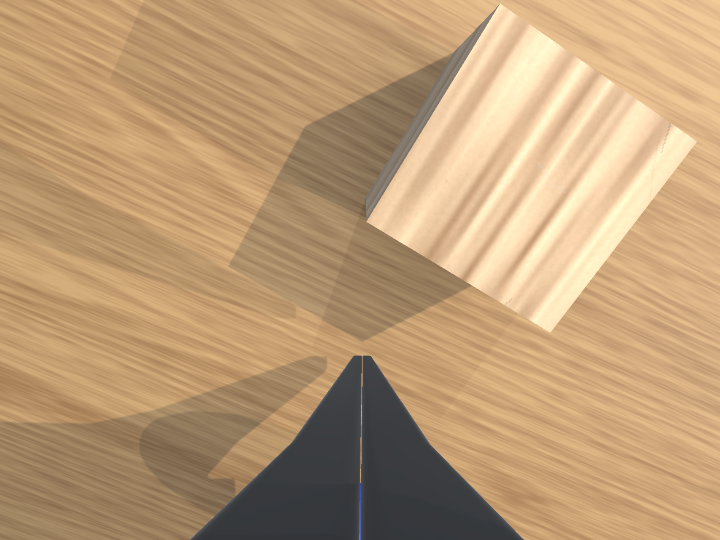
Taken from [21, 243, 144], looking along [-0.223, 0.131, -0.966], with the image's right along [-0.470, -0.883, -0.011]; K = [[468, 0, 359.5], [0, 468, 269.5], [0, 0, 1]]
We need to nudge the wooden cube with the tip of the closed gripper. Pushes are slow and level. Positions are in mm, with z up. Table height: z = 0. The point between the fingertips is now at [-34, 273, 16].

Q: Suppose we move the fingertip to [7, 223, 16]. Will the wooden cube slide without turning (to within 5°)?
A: No
